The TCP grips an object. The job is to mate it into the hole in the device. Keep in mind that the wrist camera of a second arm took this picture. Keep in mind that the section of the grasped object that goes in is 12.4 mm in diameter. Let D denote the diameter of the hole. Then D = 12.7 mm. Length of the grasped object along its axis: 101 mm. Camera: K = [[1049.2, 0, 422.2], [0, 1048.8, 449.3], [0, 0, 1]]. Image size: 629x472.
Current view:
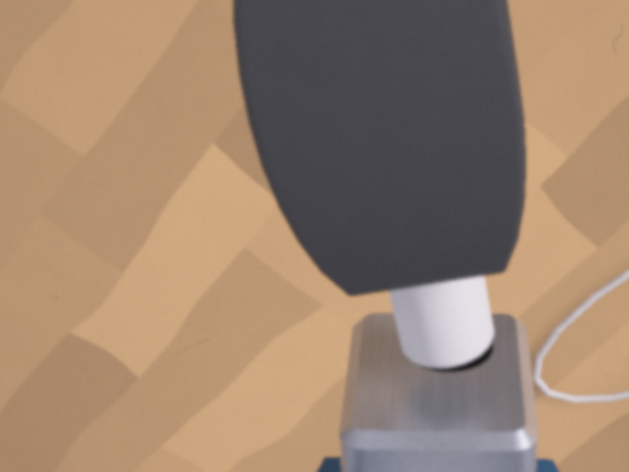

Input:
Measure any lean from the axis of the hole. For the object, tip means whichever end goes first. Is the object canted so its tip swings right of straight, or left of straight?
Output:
Right
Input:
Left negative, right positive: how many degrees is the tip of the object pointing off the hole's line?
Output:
10.5°
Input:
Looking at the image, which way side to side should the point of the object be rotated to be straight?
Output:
Left
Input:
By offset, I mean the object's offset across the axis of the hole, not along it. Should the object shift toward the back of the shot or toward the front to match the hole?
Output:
Toward the back
